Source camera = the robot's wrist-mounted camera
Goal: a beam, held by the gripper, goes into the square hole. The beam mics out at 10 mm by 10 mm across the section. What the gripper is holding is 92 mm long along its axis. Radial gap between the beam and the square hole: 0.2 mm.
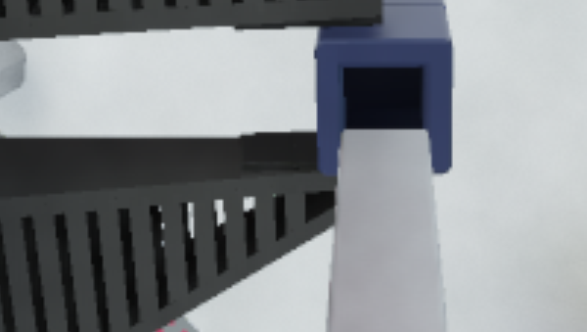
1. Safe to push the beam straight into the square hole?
Yes. It's lined up and straight, so guide it straight in.
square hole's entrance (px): [384, 109]
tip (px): [385, 172]
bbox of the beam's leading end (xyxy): [340, 128, 428, 214]
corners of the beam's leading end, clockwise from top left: [340, 129], [428, 128], [428, 213], [342, 214]
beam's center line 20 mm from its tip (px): [385, 231]
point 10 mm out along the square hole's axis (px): [384, 131]
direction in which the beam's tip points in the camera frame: [0.00, -0.50, 0.86]
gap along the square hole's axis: 27 mm
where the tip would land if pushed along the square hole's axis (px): [384, 109]
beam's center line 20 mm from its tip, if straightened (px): [385, 231]
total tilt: 0.0°
